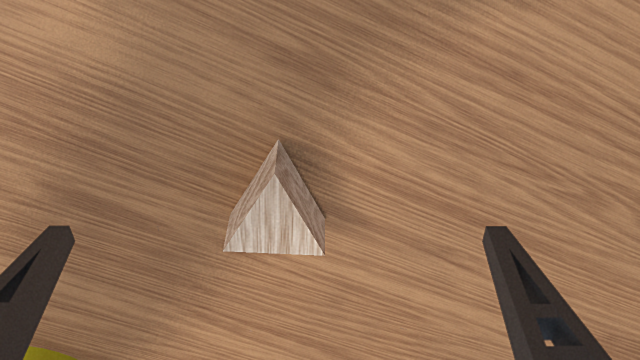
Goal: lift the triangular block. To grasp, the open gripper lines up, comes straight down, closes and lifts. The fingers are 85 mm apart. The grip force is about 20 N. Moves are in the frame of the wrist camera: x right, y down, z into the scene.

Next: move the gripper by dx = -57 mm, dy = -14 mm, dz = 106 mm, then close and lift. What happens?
A finger hits the triangular block on the way in.
